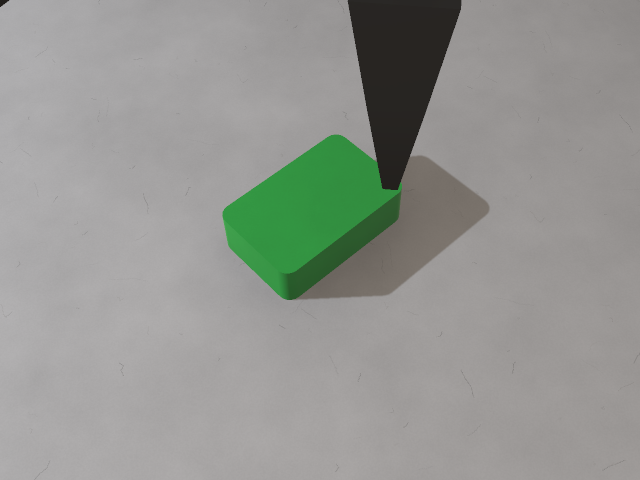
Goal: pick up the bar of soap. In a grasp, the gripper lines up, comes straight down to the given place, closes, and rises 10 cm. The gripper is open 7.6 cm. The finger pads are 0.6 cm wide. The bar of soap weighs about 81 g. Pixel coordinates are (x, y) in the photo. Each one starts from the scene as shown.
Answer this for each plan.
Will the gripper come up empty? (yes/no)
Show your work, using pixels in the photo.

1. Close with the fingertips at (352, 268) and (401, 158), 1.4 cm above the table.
Way in: clear.
The fingers overlap it by 1.0 cm from their tips.
They meet a corner or a slope.
That's too steep for friction to hold.
Answer: yes

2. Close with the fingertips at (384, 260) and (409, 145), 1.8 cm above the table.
Way in: clear.
The fingers overlap it by 0.6 cm from their tips.
They meet a corner or a slope.
That's too steep for friction to hold.
Answer: yes

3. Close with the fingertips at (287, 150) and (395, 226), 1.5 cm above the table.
Way in: clear.
The fingers overlap it by 0.9 cm from their tips.
Width at the pads: 5.2 cm
Once gripped, the pads press on it head-on.
Weight: about 81 g
Center of mass: (313, 214), 2.1 cm horizontally from the middle of where it's gripped
The pads can hold that.
Answer: no
